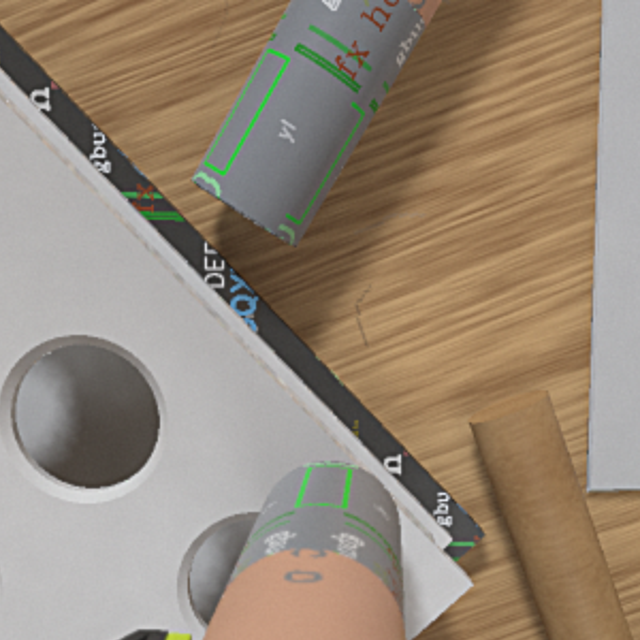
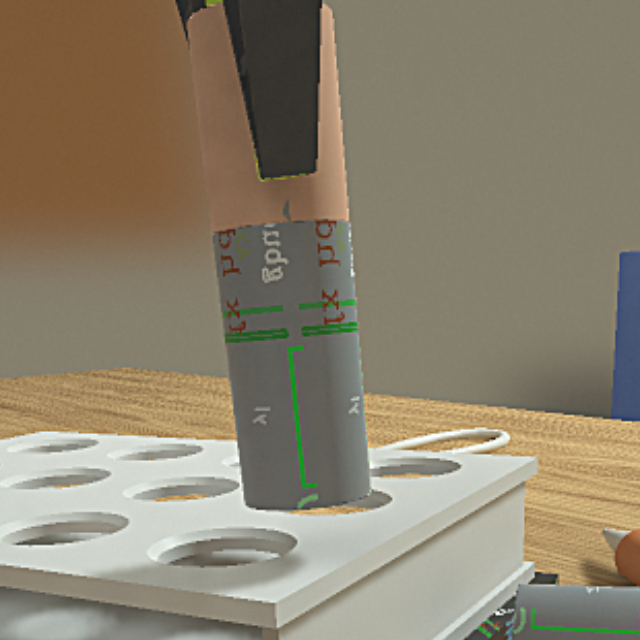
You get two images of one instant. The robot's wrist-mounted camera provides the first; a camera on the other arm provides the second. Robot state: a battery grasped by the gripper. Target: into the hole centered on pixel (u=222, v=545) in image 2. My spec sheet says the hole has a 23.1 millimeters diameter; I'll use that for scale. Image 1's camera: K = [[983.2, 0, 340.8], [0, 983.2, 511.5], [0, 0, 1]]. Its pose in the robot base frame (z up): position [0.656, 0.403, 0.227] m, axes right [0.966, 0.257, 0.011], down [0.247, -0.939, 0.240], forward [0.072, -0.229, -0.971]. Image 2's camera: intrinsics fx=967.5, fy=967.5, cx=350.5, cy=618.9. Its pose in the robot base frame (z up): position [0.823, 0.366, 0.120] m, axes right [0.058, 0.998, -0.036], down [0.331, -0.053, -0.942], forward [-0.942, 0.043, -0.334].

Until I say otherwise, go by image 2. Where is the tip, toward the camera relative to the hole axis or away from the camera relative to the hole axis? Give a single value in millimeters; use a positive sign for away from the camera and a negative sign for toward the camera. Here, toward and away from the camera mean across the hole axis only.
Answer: -8.6

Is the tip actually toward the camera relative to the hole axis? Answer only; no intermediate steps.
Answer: Yes

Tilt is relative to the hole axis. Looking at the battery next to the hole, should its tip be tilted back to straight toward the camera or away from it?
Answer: Its tip should be tilted back away from the camera.

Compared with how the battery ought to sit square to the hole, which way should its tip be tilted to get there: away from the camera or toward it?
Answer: Away from the camera

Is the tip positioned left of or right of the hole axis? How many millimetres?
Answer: Right, 15.0 mm

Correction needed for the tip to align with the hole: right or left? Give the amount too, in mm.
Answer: Left, 15.0 mm
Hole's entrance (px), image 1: (257, 590)
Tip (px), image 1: (330, 528)
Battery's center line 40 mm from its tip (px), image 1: (309, 634)
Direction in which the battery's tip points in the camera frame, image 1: [0.04, -0.27, 0.96]
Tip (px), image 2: (308, 499)
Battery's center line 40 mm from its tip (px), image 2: (282, 240)
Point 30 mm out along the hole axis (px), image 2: (208, 369)
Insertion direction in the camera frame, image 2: [0.04, 0.94, 0.33]
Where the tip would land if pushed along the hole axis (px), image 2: (311, 553)
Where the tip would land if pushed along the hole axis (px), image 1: (330, 513)
